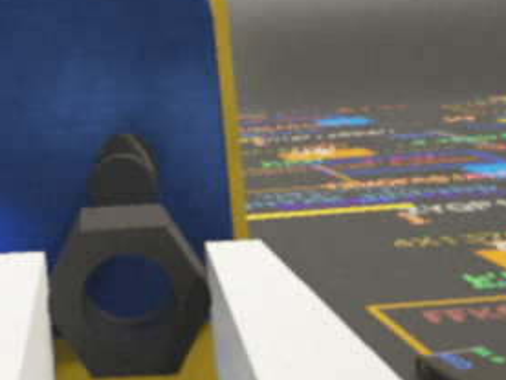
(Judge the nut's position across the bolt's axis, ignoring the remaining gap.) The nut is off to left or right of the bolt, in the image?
Right
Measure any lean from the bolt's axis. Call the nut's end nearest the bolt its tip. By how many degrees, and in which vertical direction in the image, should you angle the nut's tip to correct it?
4.7° down
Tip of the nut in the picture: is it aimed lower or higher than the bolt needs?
higher
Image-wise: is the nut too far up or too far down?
Too far down
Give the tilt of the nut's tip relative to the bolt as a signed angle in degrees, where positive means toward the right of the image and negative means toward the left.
-3.0°
